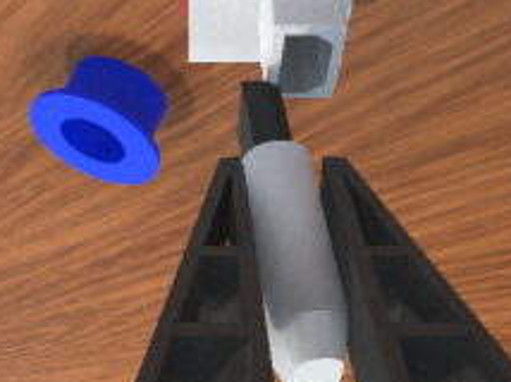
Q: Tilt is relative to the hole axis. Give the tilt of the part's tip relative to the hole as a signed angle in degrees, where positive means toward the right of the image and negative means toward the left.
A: -6°
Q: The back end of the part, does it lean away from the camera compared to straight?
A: No
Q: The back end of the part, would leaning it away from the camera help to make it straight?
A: Yes
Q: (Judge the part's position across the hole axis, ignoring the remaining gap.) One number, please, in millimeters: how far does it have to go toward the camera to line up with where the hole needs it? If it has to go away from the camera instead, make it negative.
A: +11 mm
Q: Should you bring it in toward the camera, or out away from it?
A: In toward the camera
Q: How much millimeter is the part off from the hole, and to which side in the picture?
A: 10 mm to the left
